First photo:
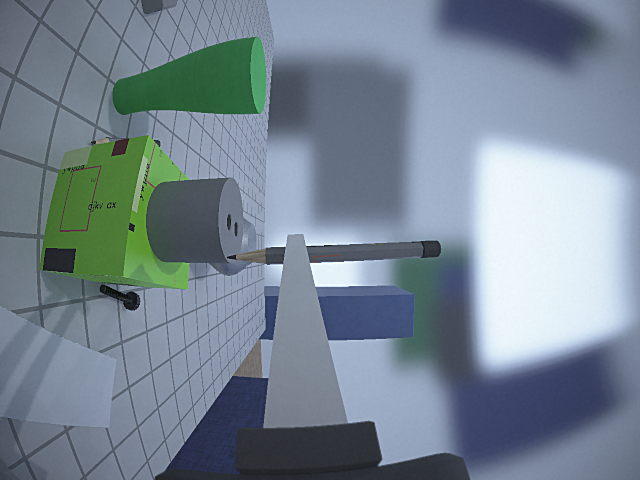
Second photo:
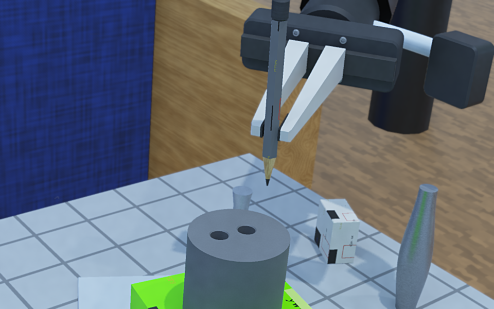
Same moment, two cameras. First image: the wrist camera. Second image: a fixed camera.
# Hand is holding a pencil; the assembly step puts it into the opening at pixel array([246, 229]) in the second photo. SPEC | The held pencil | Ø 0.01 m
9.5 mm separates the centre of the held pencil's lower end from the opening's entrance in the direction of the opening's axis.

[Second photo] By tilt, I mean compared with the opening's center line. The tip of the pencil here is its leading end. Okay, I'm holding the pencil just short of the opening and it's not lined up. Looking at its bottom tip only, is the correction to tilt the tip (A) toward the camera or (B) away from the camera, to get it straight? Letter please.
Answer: A
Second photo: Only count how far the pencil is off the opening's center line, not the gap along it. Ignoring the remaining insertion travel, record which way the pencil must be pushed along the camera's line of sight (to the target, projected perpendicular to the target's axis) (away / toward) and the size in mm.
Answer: Toward, 40 mm
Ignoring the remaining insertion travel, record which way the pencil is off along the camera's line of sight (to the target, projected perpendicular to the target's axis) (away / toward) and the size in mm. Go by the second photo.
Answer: Away, 40 mm
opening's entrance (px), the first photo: (229, 222)
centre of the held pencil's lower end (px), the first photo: (227, 257)
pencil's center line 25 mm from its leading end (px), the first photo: (272, 256)
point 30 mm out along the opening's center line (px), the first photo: (273, 221)
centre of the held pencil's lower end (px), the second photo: (267, 185)
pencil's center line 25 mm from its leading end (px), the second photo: (269, 150)
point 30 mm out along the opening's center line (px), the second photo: (251, 183)
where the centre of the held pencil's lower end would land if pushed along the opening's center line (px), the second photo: (265, 199)
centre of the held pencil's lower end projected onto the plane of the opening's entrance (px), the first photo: (211, 257)
